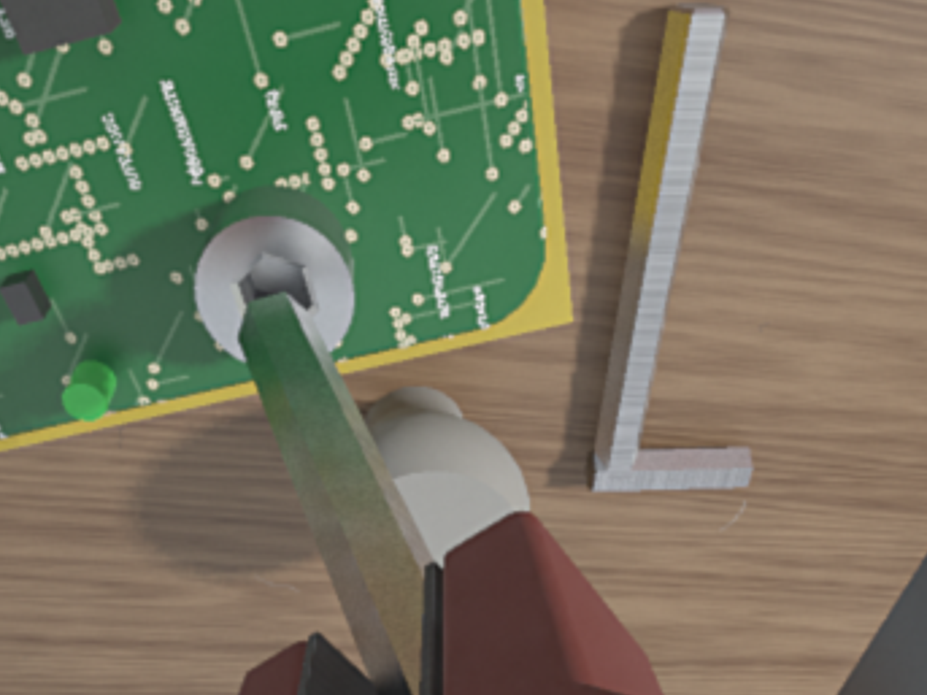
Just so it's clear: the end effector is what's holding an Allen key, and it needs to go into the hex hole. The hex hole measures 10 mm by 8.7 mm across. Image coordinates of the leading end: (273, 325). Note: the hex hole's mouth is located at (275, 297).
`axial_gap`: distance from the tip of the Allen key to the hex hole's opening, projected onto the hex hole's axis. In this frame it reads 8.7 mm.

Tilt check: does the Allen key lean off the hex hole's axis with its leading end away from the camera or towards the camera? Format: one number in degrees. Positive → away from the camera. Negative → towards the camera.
-4

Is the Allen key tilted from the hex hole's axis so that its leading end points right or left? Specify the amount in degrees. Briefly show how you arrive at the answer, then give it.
Leading end at (273, 325)
50 mm back along its center line: (404, 619)
If it were straight, that would be at (241, 587)
The difference has a component of 169.1 px right
At about 11.85 px/mm, that's 169.1 / 11.85 = 14.3 mm
Its back end leans asin(14.3 / 50) = 17° that way, so its leading end points left
=> Left, 17 degrees
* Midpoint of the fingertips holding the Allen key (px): (442, 671)
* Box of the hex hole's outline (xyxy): [238, 261, 311, 332]
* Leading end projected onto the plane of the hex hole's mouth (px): (276, 297)
